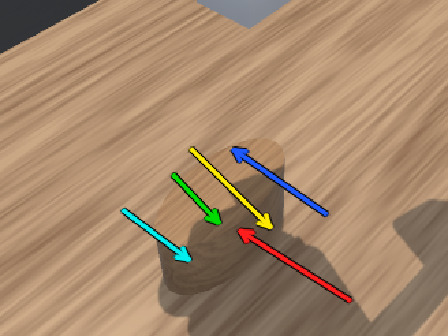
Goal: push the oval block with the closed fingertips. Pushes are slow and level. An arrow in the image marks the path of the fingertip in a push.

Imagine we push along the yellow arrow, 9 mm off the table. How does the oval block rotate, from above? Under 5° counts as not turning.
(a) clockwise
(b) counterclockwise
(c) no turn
a
